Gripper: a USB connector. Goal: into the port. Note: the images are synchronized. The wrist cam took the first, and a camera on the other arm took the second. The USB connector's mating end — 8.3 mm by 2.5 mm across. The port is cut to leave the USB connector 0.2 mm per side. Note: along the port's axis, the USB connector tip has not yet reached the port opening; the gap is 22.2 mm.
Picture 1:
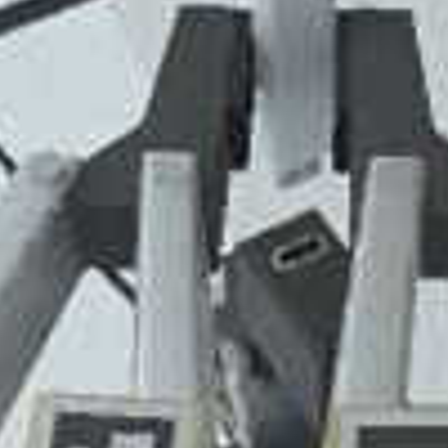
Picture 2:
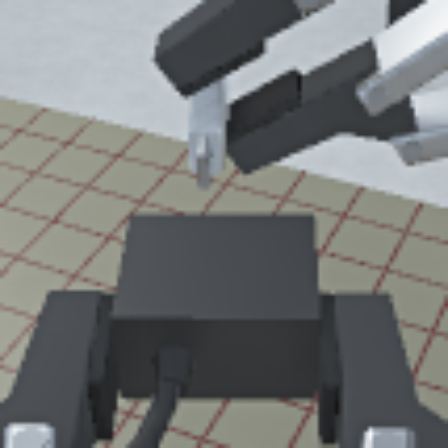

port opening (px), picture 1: (299, 251)
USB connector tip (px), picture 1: (298, 178)
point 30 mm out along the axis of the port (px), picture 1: (296, 136)
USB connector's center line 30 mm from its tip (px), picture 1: (294, 39)
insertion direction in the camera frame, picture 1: [0.00, 0.77, 0.63]
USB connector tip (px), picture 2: (203, 172)
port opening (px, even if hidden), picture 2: (185, 249)
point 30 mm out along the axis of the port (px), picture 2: (196, 154)
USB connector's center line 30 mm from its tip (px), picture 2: (211, 94)
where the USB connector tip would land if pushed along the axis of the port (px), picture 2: (196, 245)
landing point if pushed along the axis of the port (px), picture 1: (300, 261)
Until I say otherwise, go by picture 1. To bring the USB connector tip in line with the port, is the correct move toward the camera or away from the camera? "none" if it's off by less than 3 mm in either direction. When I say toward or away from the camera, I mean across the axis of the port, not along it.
none
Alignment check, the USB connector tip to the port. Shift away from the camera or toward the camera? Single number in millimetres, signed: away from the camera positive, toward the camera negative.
2.0
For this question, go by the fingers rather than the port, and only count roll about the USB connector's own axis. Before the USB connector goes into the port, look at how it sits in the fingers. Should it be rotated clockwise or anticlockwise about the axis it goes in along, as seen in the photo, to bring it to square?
It should be rotated clockwise.
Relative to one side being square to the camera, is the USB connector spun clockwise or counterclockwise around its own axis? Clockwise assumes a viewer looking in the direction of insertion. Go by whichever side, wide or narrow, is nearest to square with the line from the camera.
counterclockwise
